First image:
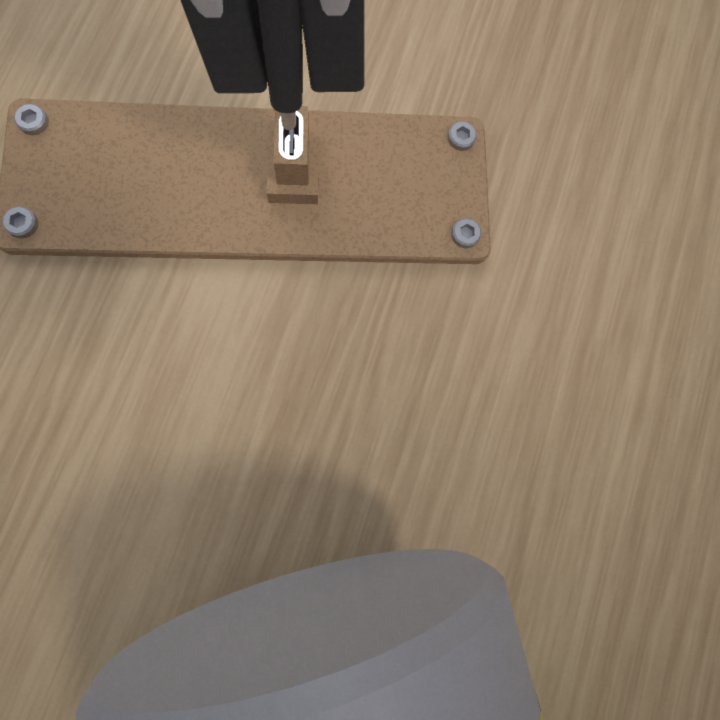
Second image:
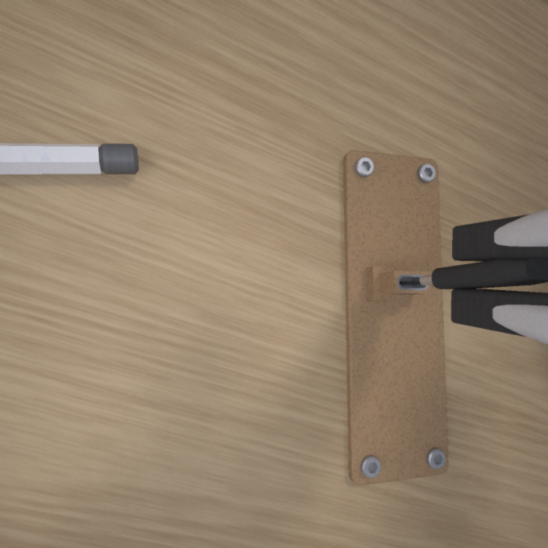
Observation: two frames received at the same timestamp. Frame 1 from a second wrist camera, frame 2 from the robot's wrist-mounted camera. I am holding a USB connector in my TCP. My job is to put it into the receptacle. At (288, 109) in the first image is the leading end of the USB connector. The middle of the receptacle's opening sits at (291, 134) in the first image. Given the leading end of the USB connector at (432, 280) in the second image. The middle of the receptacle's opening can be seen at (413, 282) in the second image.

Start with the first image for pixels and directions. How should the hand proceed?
It's lined up and straight, so slide it straight in.

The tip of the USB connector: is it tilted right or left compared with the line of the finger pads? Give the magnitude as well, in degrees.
5° left

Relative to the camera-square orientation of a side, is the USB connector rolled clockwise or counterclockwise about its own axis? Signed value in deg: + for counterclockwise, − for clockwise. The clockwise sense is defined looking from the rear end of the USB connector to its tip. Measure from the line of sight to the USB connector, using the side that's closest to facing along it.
-5
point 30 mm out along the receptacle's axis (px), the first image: (280, 4)
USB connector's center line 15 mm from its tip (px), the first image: (284, 45)
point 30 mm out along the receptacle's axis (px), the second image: (498, 274)
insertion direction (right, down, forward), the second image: [-0.28, 0.07, 0.96]
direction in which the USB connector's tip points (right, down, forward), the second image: [-0.28, 0.08, 0.96]
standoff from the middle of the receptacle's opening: 8 mm
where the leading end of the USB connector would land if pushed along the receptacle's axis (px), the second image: (414, 282)
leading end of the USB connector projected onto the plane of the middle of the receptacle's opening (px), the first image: (291, 135)
